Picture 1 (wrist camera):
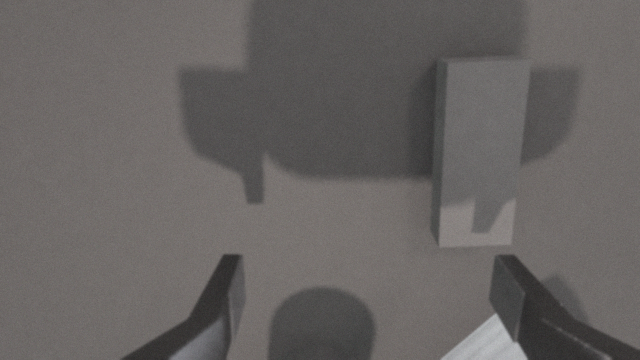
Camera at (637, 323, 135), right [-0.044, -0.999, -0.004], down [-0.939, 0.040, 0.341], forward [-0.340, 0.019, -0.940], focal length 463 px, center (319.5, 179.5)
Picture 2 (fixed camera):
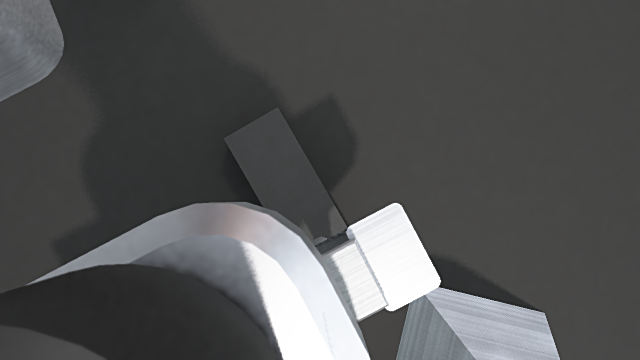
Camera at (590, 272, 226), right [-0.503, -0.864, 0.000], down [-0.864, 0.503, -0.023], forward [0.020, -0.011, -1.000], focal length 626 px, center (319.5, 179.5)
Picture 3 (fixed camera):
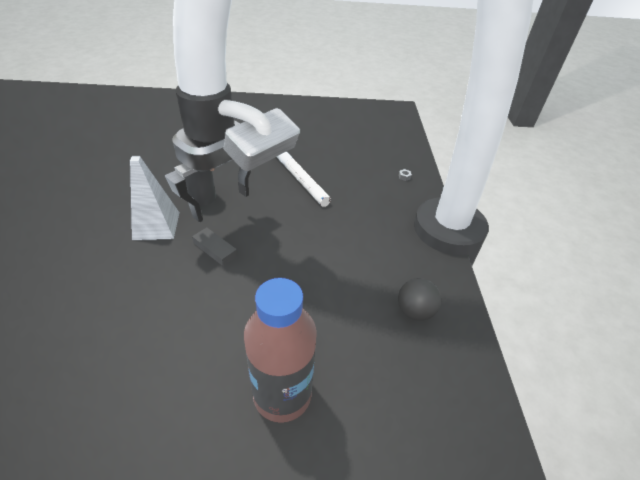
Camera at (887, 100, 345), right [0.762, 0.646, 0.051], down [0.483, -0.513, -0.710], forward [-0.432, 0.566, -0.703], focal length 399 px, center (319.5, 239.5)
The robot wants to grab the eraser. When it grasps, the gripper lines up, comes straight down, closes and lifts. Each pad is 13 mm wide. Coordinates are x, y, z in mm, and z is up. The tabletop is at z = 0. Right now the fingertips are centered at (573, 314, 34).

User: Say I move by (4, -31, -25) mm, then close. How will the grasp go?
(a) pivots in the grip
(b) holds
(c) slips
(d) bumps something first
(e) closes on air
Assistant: b

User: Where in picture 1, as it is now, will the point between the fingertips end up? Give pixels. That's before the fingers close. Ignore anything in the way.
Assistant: (462, 217)
